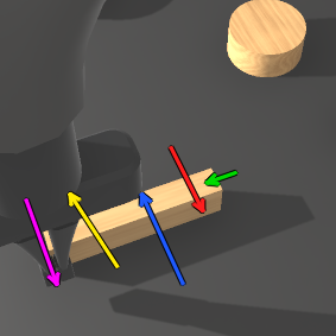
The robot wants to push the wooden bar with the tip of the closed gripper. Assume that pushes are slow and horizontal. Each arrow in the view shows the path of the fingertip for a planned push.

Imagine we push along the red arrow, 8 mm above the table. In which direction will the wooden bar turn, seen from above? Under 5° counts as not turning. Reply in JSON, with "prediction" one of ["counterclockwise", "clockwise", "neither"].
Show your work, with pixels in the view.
The push goes from (171, 147) to (202, 210).
In the view, it goes mostly down.
The center of mass is at (130, 219).
The push's line passes right of the center of mass.
Pushing down, right of the center of mass, turns it clockwise.
Answer: {"prediction": "clockwise"}
